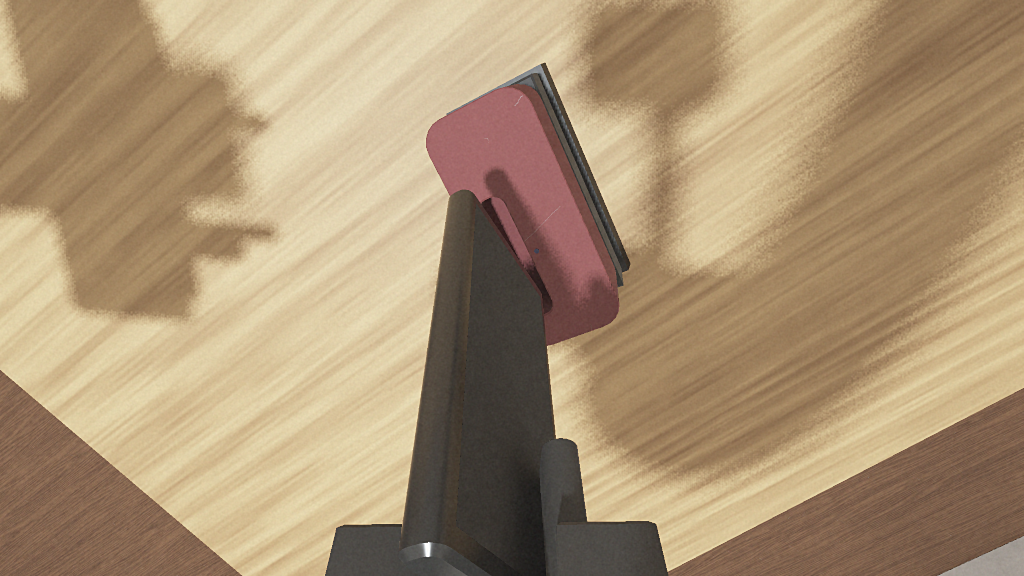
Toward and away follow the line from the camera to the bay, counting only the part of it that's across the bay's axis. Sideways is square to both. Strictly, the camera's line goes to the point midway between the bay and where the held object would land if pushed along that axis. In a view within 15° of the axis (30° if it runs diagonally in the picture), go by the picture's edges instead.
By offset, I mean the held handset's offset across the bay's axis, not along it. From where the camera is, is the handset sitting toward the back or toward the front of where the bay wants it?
front

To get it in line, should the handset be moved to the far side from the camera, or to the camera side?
To the far side from the camera, 14.2 mm.

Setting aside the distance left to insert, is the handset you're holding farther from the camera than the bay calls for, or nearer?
Nearer

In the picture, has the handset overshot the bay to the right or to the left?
It has overshot to the left.

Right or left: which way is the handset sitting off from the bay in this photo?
left

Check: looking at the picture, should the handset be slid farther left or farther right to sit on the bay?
Farther right

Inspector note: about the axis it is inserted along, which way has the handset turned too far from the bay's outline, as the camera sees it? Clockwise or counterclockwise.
counterclockwise

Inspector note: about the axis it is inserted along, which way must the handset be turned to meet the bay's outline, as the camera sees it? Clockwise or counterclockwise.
clockwise

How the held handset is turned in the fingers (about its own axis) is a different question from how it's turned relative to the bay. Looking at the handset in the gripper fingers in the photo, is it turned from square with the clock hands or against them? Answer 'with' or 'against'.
against

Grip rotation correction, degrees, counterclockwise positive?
-30°

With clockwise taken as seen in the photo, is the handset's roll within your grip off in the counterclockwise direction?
Yes

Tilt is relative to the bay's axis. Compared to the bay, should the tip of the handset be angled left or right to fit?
Right.

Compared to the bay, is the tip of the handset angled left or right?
Left.

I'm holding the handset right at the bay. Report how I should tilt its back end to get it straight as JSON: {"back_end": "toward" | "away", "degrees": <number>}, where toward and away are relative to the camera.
{"back_end": "toward", "degrees": 12}
